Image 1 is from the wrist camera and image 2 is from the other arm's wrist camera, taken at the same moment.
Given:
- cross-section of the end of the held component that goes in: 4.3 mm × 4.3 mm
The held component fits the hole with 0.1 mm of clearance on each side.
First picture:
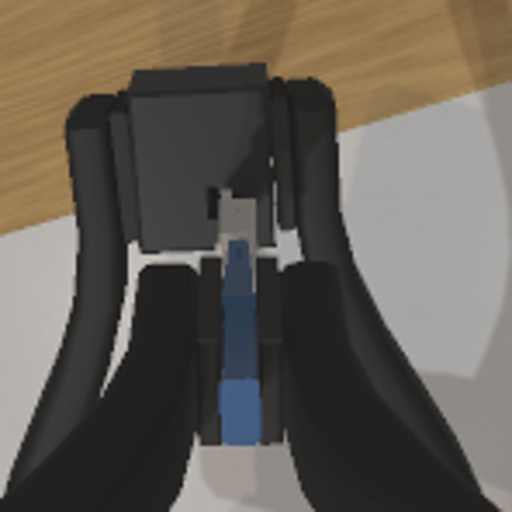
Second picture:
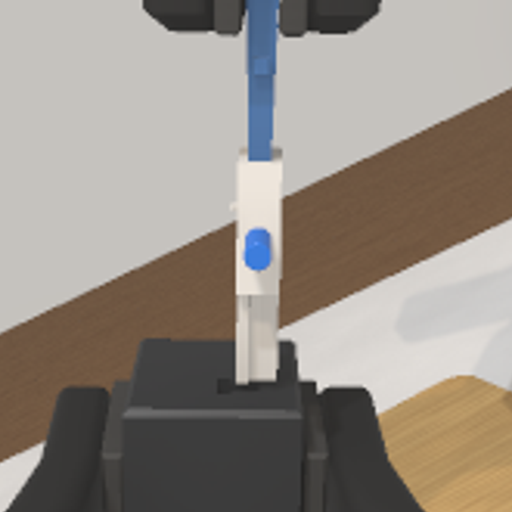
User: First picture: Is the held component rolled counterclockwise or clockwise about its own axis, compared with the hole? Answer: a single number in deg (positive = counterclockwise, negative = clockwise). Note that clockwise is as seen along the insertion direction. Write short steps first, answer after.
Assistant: Across its tip, its midline runs from (222, 205) to (254, 204)
Matched to the hole, that would run from (222, 205) to (254, 203)
So it's rolled about 1° clockwise
So: -1
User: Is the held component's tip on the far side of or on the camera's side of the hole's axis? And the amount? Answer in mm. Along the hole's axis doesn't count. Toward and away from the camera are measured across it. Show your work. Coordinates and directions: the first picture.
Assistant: The first picture: tip at (238, 204), hole at (223, 202)
The second picture: tip at (256, 376), hole at (237, 386)
Let g be the gap along the axis, d the offset away from the first picture's camera, and s the offset to the right in the first picture
s ≈ 2.0 mm
In the first picture it looks 0.3 mm out along the axis: 0.28 g + 0.96 d - 0.02 s = 0.3
In the second picture it looks 1.1 mm out along the axis: 0.92 g - 0.38 d - 0.03 s = 1.1
Solving: g = 1.3 mm, d = 0.0 mm
So: 0.0 mm
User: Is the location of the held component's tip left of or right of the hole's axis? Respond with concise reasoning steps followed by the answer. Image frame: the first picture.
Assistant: Tip at (238, 204), hole at (223, 202)
Gap along the axis ≈ 1.2 mm
Pushed straight in, it lands at (238, 202)
Its miss has a component of 14.9 px right
Scale that way ≈ 7.4 px/mm
Offset = 14.9 / 7.4 = 2.0 mm
So: right
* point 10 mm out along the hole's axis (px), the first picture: (223, 224)
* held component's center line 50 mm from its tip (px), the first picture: (239, 349)
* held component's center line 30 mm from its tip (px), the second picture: (261, 92)
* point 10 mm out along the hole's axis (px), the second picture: (238, 298)
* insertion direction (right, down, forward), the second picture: [0.00, 0.91, 0.41]
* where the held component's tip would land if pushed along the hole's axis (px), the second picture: (256, 387)
